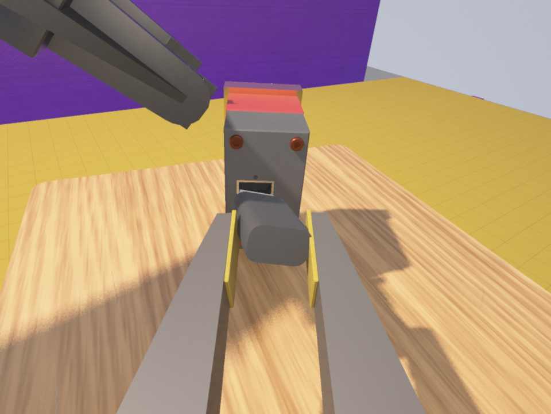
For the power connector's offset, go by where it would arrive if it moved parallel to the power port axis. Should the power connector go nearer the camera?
No
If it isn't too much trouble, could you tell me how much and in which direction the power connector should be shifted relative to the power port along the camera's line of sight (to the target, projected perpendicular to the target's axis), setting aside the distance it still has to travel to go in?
4 mm away from the camera
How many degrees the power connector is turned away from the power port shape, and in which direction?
12° clockwise
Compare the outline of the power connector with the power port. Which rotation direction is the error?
Clockwise
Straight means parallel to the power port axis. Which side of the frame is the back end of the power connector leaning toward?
Right
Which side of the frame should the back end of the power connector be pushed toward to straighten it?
Left
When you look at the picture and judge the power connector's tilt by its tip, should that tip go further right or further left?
The tip should go further right.
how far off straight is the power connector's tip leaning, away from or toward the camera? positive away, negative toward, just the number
+15°
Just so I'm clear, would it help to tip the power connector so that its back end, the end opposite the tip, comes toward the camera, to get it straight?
No
